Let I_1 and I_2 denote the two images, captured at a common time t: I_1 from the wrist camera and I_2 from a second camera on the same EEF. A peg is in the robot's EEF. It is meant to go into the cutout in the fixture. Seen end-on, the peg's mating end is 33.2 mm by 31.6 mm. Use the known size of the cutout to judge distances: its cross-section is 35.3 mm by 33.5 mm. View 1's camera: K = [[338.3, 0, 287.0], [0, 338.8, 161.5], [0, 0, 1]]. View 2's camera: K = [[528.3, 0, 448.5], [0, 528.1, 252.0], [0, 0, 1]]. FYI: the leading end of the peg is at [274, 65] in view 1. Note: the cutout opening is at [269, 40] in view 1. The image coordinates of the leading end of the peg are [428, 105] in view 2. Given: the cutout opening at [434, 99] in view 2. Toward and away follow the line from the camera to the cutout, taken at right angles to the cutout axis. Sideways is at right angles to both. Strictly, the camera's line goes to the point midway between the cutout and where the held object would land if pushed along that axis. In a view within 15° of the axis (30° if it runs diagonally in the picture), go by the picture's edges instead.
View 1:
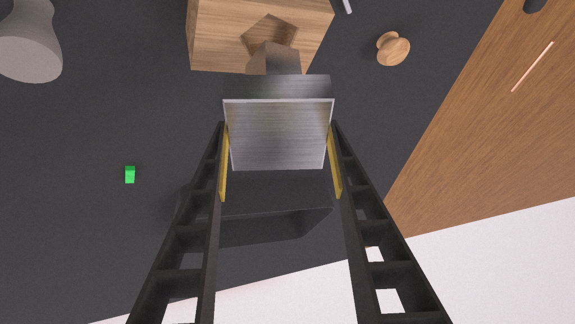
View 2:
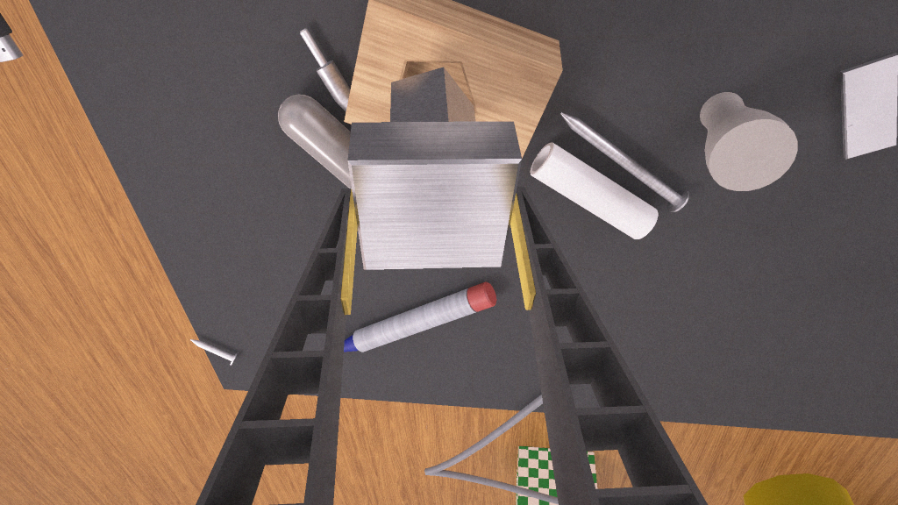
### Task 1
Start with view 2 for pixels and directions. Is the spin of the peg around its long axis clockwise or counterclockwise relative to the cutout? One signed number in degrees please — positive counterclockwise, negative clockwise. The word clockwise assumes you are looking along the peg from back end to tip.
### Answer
15
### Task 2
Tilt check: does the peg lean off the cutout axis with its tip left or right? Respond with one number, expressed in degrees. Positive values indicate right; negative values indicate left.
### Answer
-14
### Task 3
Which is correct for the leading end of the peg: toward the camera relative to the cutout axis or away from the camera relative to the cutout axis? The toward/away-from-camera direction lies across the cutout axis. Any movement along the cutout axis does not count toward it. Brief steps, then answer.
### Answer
View 2: tip at [428, 105], cutout at [434, 99]
View 1: tip at [274, 65], cutout at [269, 40]
Let g be the gap along the axis, d the offset away from view 2's camera, and s the offset to the right in view 2
s ≈ -1.0 mm
In view 2 it looks 3.0 mm out along the axis: 0.4 g + 0.92 d = 3.0
In view 1 it looks 14.3 mm out along the axis: 0.68 g - 0.62 d - 0.39 s = 14.3
Solving: g = 16.8 mm, d = -4.0 mm
Answer: toward
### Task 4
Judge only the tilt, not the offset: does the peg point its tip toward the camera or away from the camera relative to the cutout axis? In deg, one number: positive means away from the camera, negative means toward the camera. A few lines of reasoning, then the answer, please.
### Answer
Tip at [428, 105]
50 mm back along its center line: [433, 194]
If it were straight, that would be at [404, 168]
The difference has a component of 16.6 px away from the camera
At about 2.63 px/mm, that's 16.6 / 2.63 = 6.3 mm
Its back end leans asin(6.3 / 50) = 7° that way, so its tip points toward the camera
Answer: -7
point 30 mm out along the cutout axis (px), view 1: [280, 76]
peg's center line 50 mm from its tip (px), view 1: [277, 122]
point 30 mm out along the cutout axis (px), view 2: [422, 130]
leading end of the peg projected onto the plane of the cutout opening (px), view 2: [435, 89]
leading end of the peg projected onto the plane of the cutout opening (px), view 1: [269, 45]
